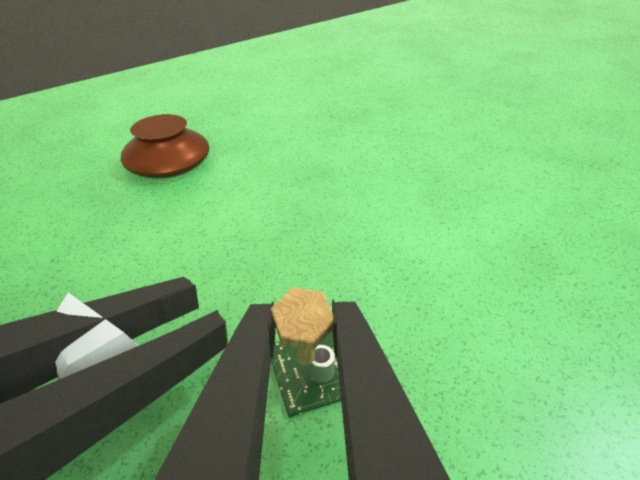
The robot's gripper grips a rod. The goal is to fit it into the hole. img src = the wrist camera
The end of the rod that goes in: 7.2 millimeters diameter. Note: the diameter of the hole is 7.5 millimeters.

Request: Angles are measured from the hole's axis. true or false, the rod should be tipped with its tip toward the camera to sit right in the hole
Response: true
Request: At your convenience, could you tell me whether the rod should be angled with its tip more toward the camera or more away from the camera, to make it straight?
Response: Toward
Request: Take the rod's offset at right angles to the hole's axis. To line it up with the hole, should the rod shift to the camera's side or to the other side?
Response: the other side
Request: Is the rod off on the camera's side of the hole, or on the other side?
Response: the camera's side
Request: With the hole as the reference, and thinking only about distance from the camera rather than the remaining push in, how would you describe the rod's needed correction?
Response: Further from the camera
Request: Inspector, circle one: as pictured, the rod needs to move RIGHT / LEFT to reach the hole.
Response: Right
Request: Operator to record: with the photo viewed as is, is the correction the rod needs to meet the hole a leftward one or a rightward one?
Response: Rightward
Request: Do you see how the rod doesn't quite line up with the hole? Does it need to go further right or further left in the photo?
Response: It needs to go further right.
